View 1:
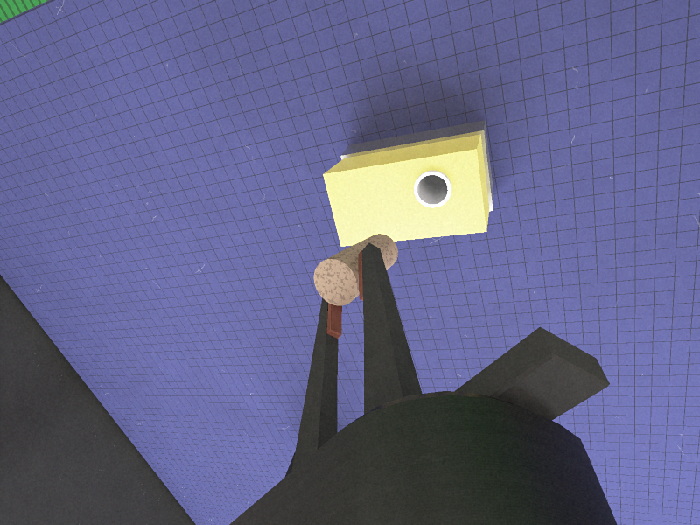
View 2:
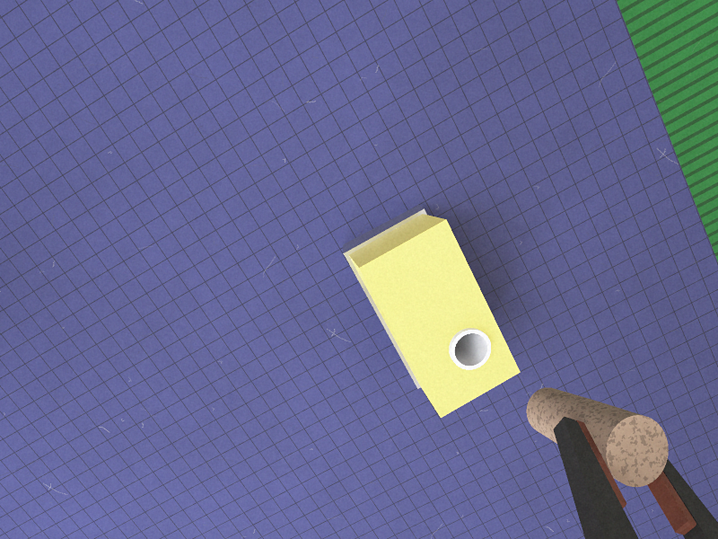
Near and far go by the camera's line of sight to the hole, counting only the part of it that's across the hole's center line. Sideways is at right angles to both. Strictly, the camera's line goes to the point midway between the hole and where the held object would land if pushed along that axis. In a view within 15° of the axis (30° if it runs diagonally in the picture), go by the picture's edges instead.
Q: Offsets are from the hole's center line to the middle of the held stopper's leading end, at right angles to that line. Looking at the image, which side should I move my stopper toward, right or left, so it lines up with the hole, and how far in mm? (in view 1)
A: Right, 7.2 mm
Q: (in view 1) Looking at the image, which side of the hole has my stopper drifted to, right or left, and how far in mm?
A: Left, 7.2 mm
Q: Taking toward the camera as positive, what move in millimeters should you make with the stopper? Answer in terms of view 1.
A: 6.4 mm
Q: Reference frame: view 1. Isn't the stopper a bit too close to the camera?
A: No
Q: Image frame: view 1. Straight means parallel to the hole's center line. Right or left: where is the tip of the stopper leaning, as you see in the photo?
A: right
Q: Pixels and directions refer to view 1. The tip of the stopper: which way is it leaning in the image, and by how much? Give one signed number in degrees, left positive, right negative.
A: -12.4°
